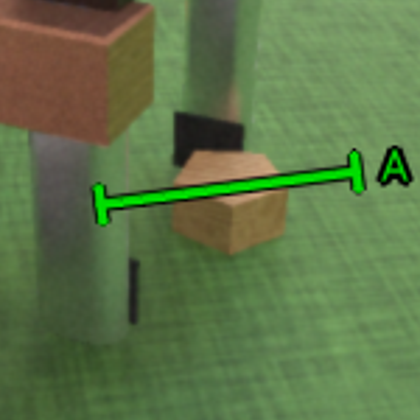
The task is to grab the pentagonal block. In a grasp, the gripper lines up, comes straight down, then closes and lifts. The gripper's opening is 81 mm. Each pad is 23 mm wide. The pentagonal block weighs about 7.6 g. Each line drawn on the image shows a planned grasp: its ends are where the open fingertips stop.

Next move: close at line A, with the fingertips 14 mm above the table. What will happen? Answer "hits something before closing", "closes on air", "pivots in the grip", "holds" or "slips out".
holds
